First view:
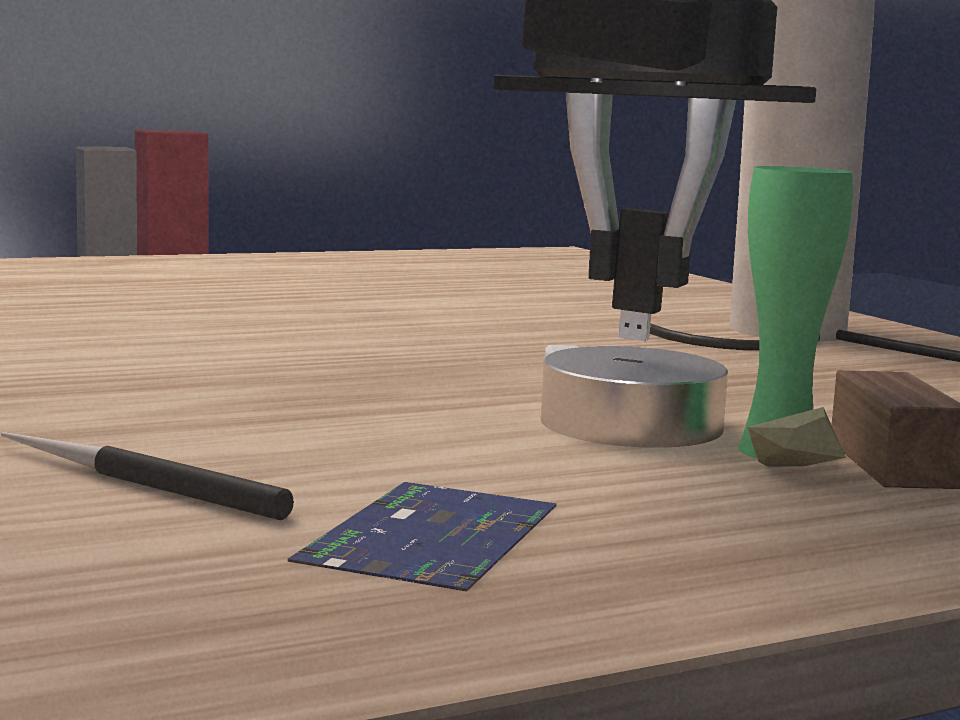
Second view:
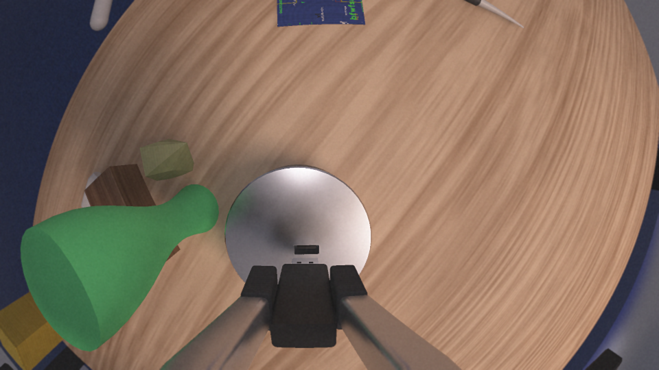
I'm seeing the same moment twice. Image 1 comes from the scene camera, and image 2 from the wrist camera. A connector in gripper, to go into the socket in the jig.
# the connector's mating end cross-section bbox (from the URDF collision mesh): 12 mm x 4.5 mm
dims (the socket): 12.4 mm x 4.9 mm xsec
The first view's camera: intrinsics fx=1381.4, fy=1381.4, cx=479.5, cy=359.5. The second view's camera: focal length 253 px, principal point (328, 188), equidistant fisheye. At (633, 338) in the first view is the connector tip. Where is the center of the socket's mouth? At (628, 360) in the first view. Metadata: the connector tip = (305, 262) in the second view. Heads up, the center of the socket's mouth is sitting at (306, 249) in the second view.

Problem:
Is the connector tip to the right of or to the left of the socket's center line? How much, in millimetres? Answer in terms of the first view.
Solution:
Right, 1.7 mm
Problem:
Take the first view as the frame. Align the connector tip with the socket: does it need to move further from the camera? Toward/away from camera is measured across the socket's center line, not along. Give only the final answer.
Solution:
No
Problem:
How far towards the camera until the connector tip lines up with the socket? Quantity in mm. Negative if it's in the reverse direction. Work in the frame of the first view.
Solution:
2.4
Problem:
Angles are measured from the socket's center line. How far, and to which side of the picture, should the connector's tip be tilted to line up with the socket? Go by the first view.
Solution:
1.6° to the right
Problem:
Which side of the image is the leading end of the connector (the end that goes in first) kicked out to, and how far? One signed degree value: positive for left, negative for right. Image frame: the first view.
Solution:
1.6°
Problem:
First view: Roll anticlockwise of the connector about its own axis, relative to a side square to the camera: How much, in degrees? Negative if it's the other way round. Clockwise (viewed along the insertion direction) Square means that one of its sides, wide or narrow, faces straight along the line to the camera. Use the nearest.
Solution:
-17.5
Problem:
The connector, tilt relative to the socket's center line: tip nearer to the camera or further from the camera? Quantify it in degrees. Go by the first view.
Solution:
Further, 0.4°
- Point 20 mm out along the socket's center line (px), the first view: (631, 312)
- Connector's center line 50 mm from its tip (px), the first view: (644, 217)
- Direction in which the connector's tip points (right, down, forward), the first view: [-0.07, 0.98, 0.21]
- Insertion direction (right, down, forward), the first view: [-0.04, 0.98, 0.20]
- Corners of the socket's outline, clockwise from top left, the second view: (293, 245), (319, 244), (319, 253), (294, 254)
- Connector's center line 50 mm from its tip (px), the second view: (303, 330)
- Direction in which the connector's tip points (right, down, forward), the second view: [-0.07, -0.13, 0.99]
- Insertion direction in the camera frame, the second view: [-0.10, -0.13, 0.99]
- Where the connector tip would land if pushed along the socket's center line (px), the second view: (305, 254)
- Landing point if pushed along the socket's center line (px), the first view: (632, 359)
